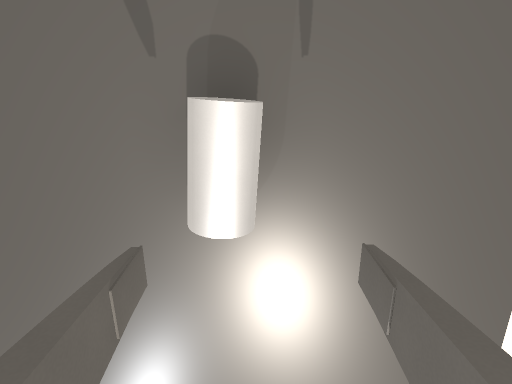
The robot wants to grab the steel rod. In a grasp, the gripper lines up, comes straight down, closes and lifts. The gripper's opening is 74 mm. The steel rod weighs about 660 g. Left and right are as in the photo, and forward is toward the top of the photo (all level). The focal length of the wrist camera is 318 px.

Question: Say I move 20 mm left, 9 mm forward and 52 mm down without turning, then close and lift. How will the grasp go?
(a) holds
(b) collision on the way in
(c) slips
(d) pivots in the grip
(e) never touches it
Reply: e
